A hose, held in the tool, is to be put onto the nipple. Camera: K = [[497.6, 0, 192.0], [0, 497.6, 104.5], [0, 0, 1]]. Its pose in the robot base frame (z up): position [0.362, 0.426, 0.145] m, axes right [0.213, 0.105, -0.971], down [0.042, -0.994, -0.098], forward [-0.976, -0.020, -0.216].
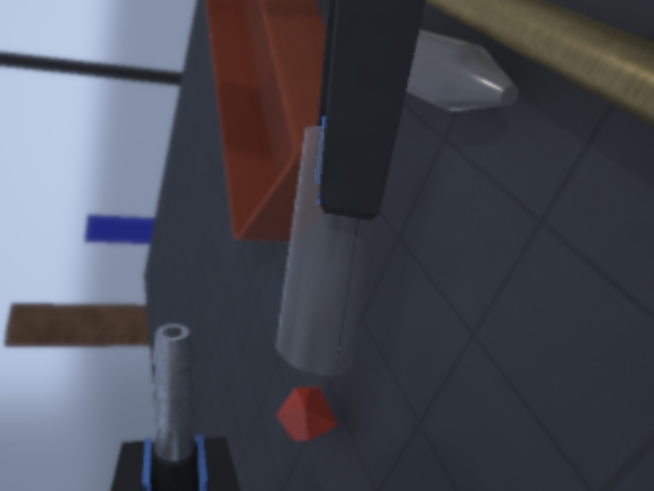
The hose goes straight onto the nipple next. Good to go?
Not yet. Tilt the hose's rear end 7° left, pivoting on its leading end. Move the hose 32.2 mm left and 9.7 mm to the far side. Then slide it straight on.
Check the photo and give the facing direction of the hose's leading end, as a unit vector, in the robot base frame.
[-0.07, -1.00, -0.01]
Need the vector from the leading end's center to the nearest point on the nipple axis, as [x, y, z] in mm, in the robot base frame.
[-18.9, -3.3, 27.6]
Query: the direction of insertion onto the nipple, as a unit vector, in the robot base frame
[0.00, -0.99, -0.12]
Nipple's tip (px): (172, 332)
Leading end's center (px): (313, 353)
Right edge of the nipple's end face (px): (188, 332)
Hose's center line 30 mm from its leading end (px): (332, 220)
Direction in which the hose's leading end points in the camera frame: [-0.11, 0.99, 0.09]
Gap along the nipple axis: 1.2 mm
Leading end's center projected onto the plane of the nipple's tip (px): (313, 359)
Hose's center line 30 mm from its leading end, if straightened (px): (313, 218)
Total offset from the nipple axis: 33.6 mm
